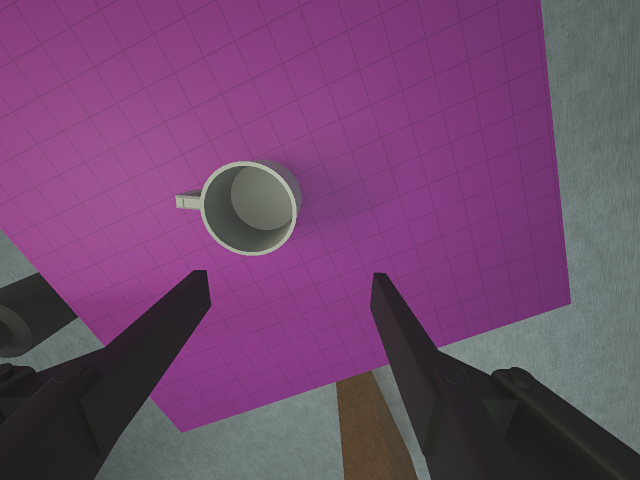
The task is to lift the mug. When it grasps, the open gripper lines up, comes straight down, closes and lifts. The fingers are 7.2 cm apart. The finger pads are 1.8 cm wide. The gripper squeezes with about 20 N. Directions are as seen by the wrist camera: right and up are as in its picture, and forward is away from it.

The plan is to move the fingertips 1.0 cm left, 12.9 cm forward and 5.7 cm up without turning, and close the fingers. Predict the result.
It's held firmly, and lifts cleanly.
